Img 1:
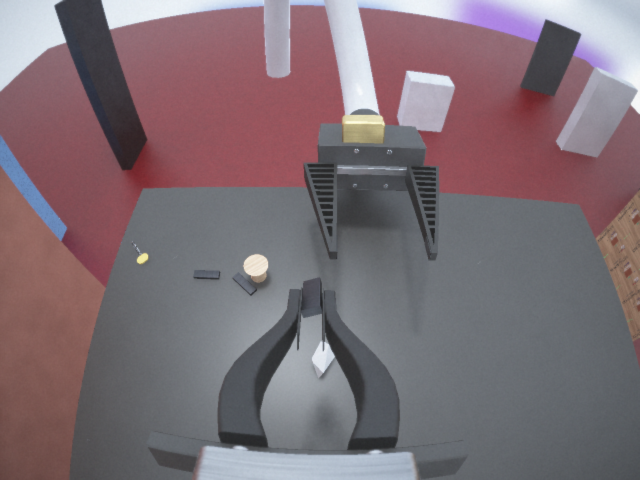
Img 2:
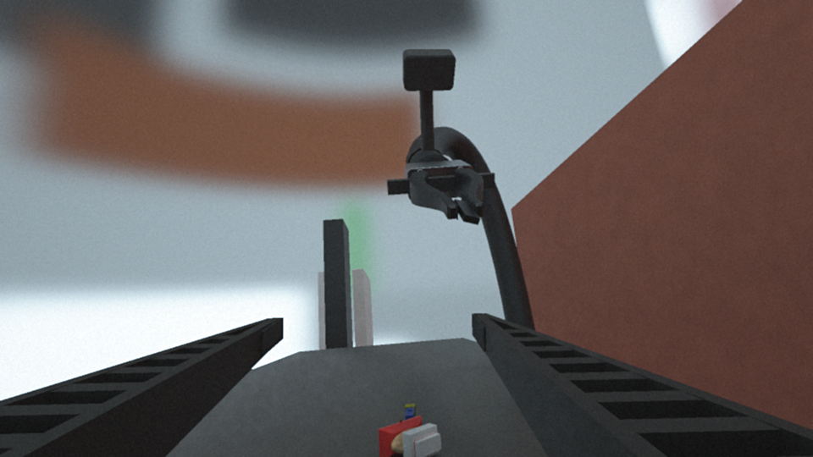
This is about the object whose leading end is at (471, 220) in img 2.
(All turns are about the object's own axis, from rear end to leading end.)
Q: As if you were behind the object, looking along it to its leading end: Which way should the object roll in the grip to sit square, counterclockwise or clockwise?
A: clockwise
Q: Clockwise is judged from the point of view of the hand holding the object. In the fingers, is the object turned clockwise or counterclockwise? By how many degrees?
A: counterclockwise, 18°
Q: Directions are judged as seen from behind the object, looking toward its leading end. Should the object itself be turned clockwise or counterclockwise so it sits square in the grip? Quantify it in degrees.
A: clockwise, 18°
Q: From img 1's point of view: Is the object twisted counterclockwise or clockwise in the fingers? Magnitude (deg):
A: counterclockwise, 18°
